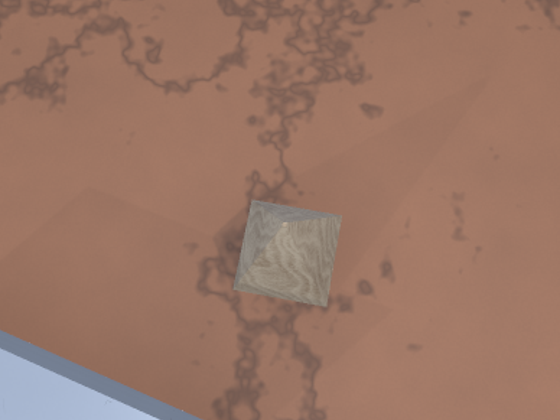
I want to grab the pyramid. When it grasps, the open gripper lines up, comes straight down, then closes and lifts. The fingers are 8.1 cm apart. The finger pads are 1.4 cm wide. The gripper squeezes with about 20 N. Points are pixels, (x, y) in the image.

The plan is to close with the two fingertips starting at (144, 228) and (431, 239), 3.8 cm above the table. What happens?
It's held firmly, and lifts cleanly.
